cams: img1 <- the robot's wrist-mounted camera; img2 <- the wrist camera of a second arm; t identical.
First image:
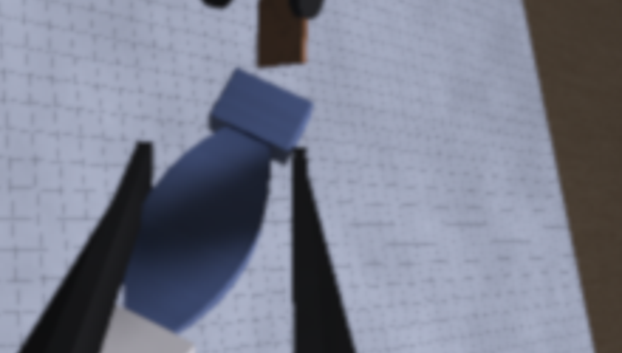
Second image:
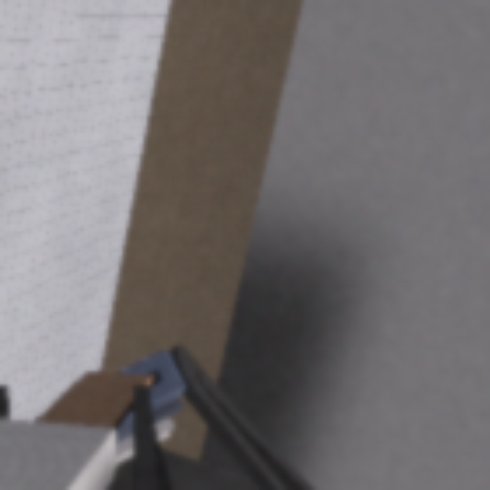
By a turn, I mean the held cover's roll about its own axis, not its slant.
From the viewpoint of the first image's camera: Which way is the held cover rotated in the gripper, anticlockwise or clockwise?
Clockwise
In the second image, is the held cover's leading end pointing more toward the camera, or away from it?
Toward
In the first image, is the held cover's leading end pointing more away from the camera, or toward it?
Away
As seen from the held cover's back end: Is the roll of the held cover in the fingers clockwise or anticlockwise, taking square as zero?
Clockwise
